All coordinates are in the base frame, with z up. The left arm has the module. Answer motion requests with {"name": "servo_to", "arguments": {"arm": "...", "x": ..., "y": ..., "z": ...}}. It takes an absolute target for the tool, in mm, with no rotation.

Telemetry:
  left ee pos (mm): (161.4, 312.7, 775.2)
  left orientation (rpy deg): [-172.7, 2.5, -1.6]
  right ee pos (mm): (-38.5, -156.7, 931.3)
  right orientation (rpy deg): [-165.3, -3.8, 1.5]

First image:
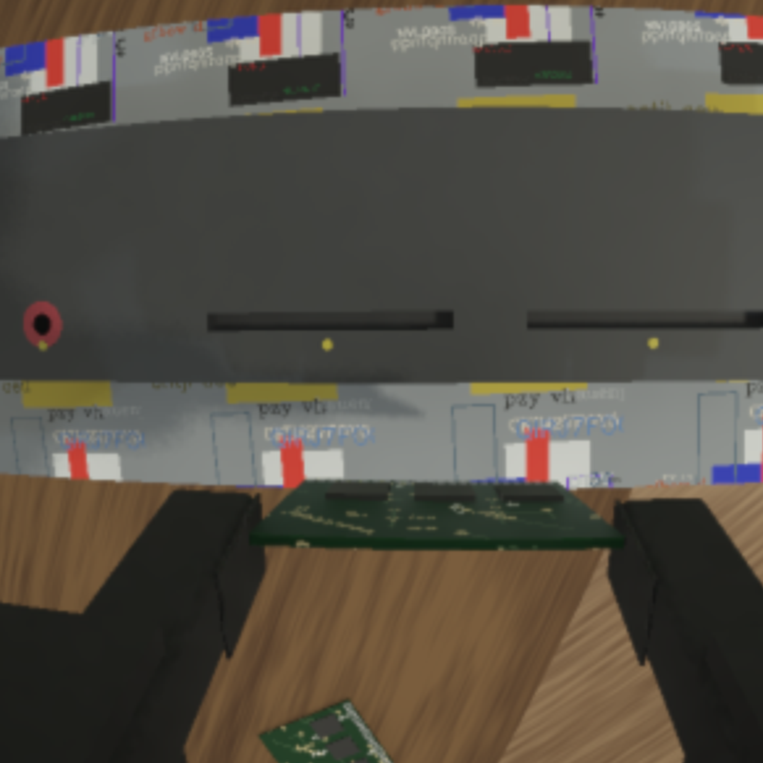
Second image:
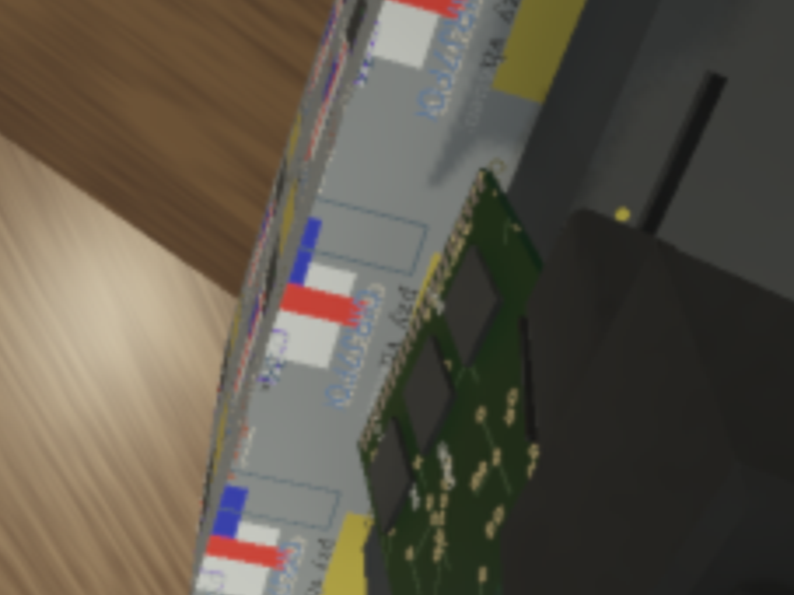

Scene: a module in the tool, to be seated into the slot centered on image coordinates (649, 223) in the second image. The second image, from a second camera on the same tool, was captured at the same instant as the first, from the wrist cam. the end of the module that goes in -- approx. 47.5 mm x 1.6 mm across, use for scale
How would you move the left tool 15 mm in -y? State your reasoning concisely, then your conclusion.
Now at (161.4, 312.7, 775.2)
Move by (0.0, -15.0, 0.0)
x: 161.4 + 0.0 = 161.4
y: 312.7 - 15.0 = 297.7
z: 775.2 + 0.0 = 775.2
So: {"name": "servo_to", "arguments": {"arm": "left", "x": 161.4, "y": 297.7, "z": 775.2}}

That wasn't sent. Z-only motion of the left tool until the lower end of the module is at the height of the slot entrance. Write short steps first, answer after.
Now at (161.4, 312.7, 775.2)
Move by (0.0, 0.0, -9.7)
x: 161.4 + 0.0 = 161.4
y: 312.7 + 0.0 = 312.7
z: 775.2 - 9.7 = 765.5
So: {"name": "servo_to", "arguments": {"arm": "left", "x": 161.4, "y": 312.7, "z": 765.5}}

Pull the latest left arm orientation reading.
[-172.7, 2.5, -1.6]
